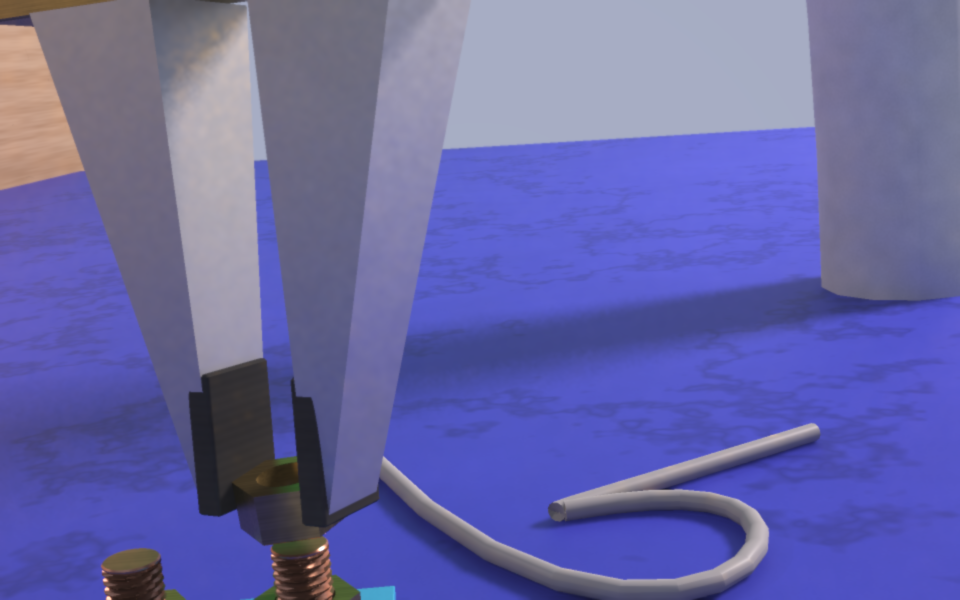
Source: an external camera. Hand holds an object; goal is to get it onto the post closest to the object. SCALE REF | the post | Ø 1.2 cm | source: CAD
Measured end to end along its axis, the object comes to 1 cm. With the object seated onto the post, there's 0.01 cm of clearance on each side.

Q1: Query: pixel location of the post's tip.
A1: (299, 544)
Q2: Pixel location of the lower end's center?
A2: (296, 521)
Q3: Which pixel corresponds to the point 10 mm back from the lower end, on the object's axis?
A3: (287, 475)
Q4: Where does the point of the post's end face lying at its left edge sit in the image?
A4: (270, 548)
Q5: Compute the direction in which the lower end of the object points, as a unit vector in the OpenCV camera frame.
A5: [0.13, 0.96, 0.25]
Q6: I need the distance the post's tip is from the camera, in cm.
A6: 26.3 cm
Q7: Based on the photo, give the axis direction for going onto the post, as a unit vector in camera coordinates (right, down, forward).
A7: [0.08, 0.98, 0.20]
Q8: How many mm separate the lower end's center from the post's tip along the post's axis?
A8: 4.7 mm
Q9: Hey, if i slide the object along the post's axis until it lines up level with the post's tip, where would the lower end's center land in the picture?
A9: (298, 544)
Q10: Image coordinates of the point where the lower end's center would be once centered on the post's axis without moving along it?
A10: (296, 521)
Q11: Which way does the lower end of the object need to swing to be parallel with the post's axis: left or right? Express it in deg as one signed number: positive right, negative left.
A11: -4
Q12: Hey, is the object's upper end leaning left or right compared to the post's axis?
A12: Left
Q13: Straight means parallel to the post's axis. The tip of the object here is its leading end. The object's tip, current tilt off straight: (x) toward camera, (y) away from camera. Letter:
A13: y
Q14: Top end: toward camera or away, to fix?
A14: away
